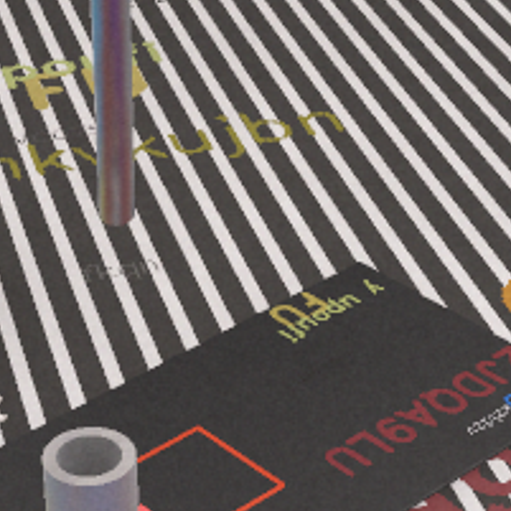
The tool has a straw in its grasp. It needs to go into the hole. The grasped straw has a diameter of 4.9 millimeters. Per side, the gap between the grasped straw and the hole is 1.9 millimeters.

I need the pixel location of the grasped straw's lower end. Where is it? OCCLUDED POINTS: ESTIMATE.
[116, 212]
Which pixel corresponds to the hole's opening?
[89, 455]
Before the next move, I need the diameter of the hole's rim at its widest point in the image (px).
66 px
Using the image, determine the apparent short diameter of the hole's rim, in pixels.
41 px
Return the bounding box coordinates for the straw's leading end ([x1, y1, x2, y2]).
[98, 199, 135, 225]
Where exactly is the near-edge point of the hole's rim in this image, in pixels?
[90, 476]
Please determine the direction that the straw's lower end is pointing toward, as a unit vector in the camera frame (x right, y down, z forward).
[0.02, 0.73, 0.68]
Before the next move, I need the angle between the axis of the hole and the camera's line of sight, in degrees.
52°
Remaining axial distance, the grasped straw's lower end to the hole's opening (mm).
25.2 mm
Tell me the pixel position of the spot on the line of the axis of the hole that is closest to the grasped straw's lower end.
[79, 293]
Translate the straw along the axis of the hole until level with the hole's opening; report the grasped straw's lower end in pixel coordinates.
[124, 368]
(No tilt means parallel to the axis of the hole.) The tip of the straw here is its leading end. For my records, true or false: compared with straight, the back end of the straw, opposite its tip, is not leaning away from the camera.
True
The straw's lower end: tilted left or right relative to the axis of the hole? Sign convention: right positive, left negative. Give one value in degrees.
-1
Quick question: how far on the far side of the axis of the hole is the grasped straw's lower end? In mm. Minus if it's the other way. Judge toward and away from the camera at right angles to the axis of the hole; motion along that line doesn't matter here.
+19.1
